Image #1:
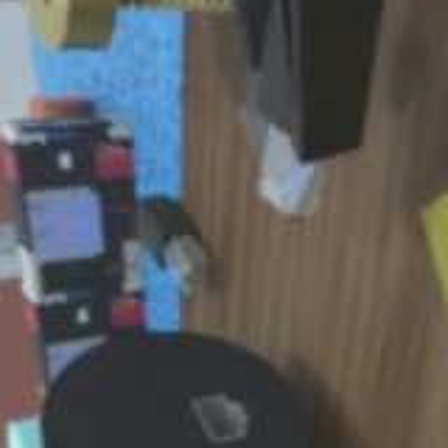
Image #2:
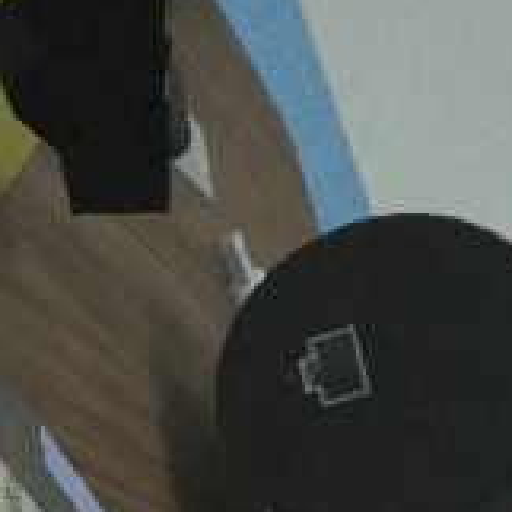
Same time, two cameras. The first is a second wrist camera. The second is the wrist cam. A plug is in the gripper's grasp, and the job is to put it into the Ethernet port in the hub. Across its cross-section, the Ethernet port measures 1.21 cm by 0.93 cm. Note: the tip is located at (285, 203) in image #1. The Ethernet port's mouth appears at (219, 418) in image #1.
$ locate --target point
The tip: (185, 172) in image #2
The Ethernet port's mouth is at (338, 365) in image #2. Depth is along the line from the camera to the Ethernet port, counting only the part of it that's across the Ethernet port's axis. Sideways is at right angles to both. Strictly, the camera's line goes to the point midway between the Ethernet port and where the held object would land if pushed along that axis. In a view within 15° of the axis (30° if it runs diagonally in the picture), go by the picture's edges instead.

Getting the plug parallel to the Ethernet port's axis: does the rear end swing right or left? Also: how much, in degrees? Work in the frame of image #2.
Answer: Right, 7°
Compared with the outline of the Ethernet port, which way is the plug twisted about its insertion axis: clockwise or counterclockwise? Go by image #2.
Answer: It's twisted clockwise.
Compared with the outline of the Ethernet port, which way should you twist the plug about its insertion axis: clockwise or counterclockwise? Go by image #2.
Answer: Twist it counterclockwise.
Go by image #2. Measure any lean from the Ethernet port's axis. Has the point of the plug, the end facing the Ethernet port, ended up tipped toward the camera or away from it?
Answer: Away from it
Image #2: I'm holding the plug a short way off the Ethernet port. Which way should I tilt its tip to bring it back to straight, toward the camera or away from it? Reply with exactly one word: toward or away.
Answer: toward
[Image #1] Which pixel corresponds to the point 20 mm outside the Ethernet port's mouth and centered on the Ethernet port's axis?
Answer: (230, 355)
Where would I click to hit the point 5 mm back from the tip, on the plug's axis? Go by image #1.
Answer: (290, 178)
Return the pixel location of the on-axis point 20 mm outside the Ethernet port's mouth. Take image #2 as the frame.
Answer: (305, 305)
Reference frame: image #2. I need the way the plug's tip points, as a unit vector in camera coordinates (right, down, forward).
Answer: [0.41, 0.15, 0.90]
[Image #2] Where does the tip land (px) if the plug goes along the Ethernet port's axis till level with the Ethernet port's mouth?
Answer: (305, 374)
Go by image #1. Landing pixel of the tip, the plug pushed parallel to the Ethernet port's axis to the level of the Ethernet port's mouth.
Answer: (241, 413)
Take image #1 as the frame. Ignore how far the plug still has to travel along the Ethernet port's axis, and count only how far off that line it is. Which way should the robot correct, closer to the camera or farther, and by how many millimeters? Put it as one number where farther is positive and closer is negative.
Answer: -3 mm
